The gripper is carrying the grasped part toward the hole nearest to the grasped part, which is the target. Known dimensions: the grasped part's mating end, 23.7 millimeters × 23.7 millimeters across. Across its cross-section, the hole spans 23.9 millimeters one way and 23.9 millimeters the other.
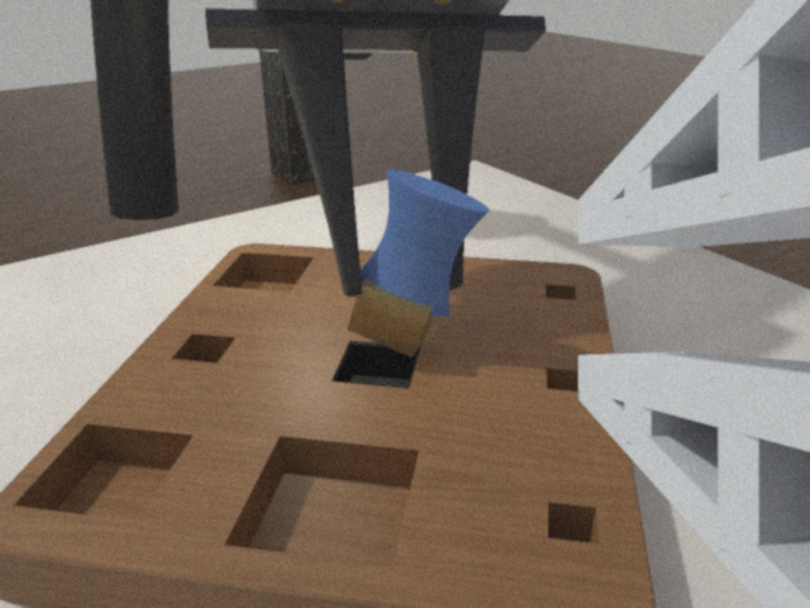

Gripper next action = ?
Tilt the grasped part's top 18 deg left, pivoting on its tip. Twist it 7 deg counterclockwise, as seen from its top. Move the grasped part 4 mm left and 9 mm to the near side. Then guide it straight in.

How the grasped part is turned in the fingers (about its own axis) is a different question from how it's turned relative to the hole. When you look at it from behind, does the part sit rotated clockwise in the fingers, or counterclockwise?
clockwise

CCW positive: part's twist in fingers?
-30°

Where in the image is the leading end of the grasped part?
(389, 330)

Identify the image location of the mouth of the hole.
(377, 363)

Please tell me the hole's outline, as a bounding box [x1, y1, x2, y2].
[334, 341, 418, 387]

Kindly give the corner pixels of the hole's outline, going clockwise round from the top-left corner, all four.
(351, 341), (418, 347), (407, 387), (334, 380)

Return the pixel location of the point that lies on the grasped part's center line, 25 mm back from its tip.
(411, 266)

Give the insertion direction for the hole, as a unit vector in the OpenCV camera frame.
[0.00, 0.88, 0.47]

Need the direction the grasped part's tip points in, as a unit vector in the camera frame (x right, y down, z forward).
[-0.30, 0.85, 0.43]

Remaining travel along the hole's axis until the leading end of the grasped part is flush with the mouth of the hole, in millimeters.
8 mm

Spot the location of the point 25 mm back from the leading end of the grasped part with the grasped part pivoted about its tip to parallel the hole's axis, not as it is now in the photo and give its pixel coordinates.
(388, 263)

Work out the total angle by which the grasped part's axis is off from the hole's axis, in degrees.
18
